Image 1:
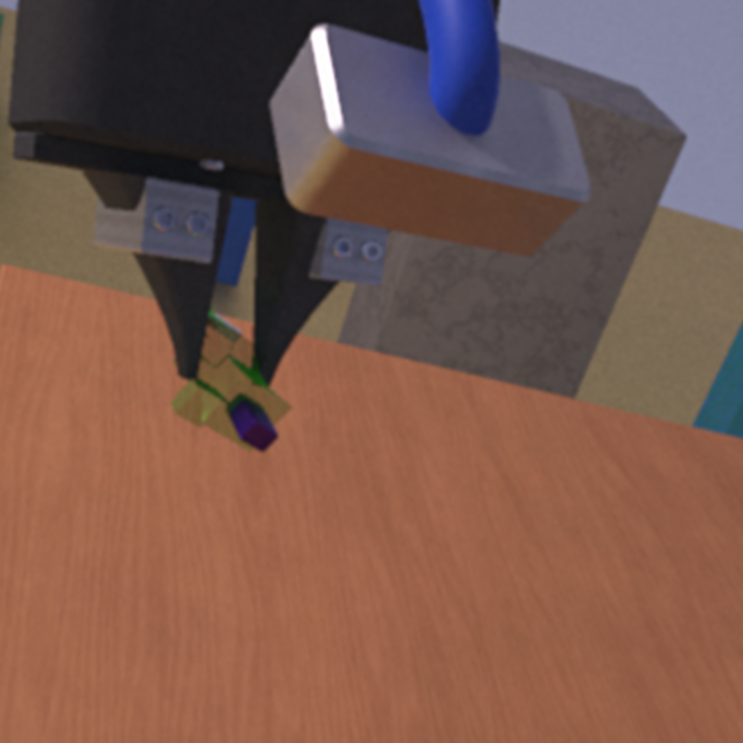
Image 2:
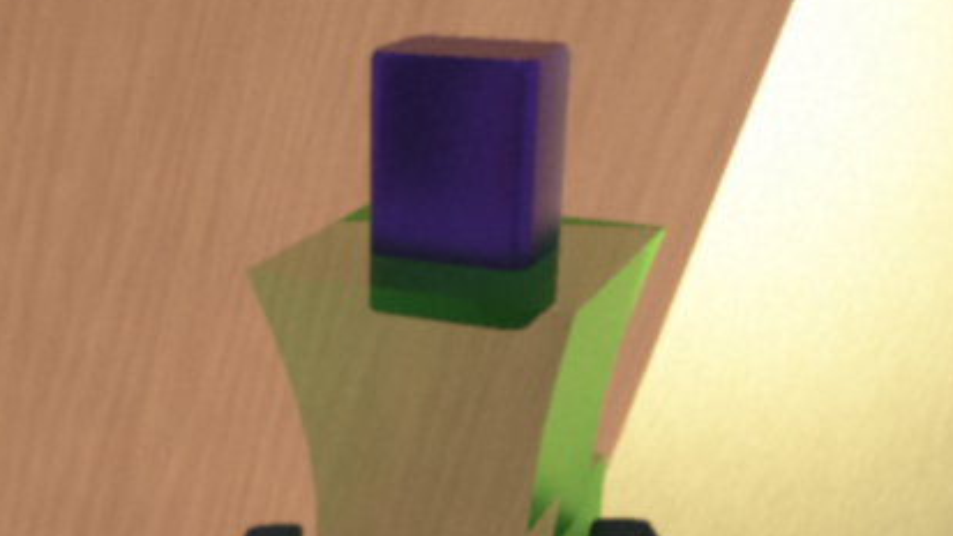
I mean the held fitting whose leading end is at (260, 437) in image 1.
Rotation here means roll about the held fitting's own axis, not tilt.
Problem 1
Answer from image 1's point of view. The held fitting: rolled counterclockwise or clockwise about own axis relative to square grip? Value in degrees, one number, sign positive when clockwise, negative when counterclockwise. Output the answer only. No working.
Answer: 27
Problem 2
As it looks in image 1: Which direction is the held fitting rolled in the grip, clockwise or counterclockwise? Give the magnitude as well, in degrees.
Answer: 27° clockwise
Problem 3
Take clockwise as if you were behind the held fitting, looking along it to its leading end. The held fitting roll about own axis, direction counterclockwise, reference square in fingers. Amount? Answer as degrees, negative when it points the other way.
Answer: 27
